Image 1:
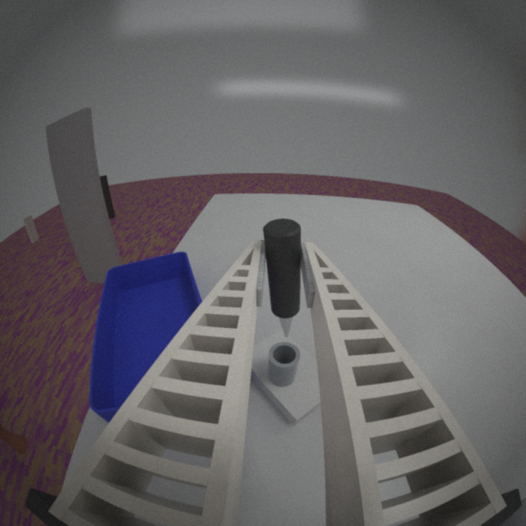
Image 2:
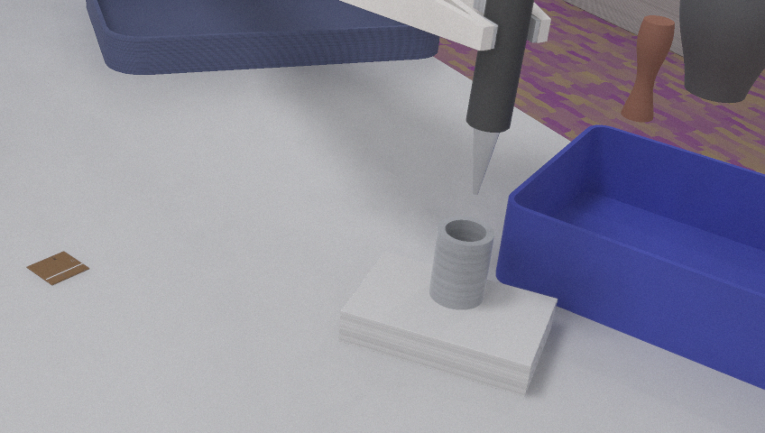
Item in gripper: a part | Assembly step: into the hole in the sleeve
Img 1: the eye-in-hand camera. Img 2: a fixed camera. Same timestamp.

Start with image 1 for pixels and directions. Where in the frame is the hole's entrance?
x=284, y=354

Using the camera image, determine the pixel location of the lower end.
x=286, y=336

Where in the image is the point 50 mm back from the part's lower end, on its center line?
x=284, y=279

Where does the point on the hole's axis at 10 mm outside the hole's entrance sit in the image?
x=285, y=346

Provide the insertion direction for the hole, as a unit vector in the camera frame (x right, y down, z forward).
[0.00, 0.84, 0.54]

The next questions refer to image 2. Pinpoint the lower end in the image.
x=475, y=193

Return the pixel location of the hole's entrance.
x=465, y=230

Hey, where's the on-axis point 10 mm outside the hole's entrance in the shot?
x=469, y=208

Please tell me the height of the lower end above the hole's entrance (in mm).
17.9 mm

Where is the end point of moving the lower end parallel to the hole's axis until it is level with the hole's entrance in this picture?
x=469, y=233

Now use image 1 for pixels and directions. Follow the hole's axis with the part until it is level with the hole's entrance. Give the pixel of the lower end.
x=284, y=351

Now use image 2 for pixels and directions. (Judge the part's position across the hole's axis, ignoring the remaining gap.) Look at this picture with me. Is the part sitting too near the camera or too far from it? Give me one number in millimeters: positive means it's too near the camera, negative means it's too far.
+1.9 mm

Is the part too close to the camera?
Yes.

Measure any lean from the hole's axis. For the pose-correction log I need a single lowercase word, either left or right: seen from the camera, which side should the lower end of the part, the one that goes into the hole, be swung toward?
right

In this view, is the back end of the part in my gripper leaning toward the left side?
No

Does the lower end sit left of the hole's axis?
No

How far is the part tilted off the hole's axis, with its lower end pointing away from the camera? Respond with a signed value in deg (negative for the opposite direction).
-6
